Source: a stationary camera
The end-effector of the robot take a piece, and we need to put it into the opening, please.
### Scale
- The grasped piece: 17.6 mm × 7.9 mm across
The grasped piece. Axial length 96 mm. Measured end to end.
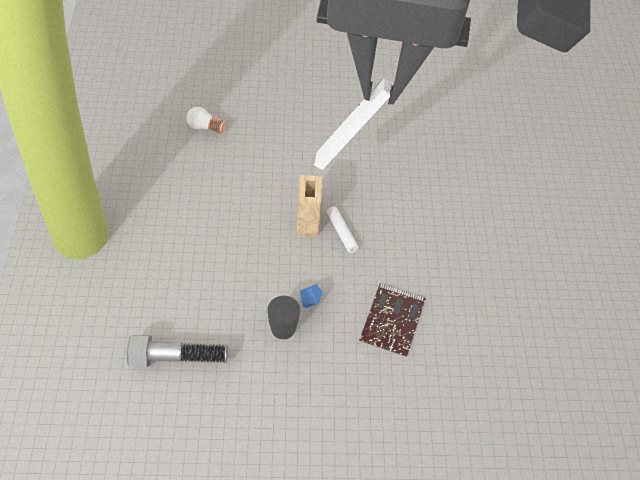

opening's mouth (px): [310, 188]
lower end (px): [318, 161]
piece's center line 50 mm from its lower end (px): [353, 124]
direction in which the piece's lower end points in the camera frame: [-0.55, 0.55, 0.63]
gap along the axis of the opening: 35 mm
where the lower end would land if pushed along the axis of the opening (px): [316, 187]
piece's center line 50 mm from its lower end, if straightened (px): [321, 121]
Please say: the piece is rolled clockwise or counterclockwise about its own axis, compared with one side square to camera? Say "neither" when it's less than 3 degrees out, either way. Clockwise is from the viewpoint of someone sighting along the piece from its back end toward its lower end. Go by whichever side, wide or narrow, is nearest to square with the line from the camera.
counterclockwise
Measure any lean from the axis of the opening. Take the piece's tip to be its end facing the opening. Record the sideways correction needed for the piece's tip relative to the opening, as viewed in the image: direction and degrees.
Right, 30°
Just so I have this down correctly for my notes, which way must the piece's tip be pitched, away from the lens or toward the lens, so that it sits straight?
Away
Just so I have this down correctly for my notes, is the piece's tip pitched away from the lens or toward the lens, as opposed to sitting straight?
Toward
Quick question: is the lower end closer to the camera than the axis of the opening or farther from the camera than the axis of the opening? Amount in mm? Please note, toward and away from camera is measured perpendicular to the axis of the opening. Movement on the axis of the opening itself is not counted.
farther, 3 mm
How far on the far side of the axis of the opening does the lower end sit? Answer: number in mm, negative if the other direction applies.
+3
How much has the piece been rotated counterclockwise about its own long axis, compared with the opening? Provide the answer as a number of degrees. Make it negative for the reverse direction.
-7
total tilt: 31 degrees
